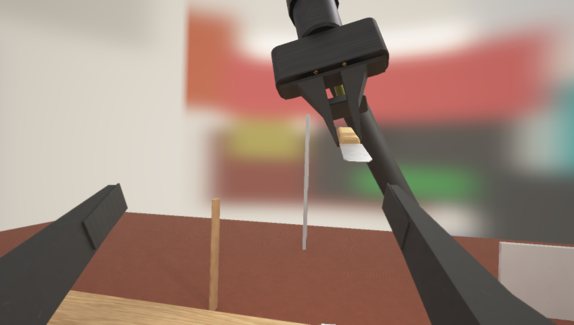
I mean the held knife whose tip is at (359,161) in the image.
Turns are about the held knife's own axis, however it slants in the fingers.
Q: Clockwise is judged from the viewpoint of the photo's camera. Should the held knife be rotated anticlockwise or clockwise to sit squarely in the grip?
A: Anticlockwise
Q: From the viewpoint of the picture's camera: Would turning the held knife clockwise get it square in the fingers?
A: No
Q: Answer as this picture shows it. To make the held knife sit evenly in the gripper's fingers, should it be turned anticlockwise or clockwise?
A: Anticlockwise
